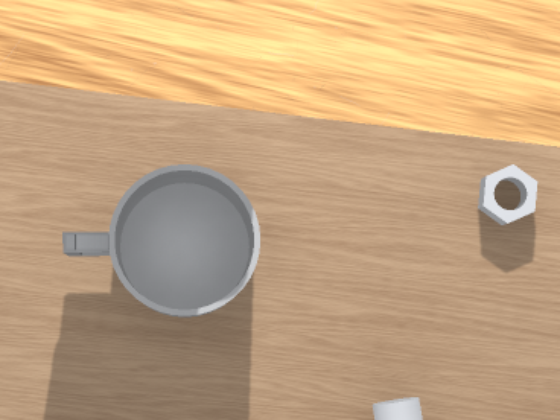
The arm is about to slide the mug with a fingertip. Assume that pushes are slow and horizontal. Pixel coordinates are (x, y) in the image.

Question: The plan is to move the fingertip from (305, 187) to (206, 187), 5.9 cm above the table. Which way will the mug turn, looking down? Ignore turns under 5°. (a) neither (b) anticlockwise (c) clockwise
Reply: b
